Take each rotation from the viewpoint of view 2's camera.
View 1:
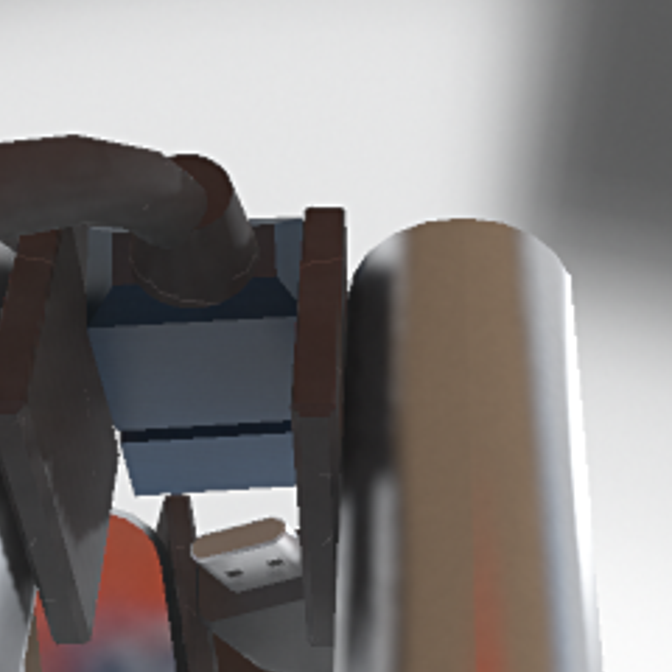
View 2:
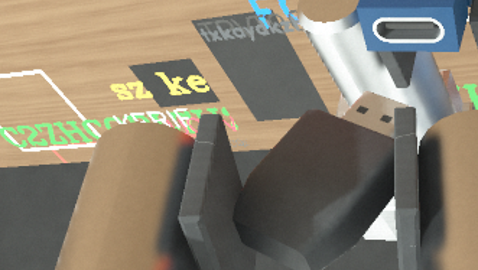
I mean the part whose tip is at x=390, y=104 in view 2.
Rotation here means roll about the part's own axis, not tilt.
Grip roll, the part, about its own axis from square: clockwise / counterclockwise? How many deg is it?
8 degrees counterclockwise

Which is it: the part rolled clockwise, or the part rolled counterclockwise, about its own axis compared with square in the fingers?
counterclockwise
